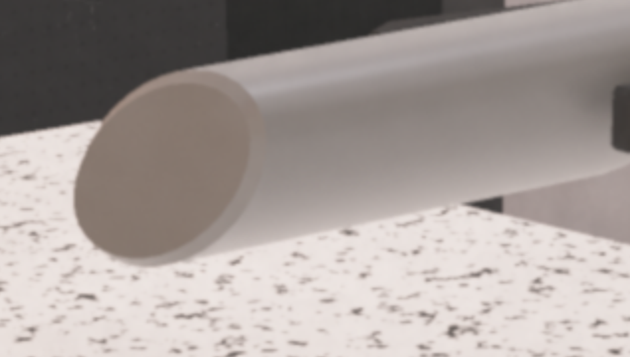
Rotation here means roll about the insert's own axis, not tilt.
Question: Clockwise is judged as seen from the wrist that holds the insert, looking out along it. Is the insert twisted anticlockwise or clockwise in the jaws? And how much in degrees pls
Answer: clockwise, 23.2°

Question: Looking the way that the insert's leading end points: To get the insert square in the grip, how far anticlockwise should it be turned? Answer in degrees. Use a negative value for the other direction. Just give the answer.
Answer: 23.2
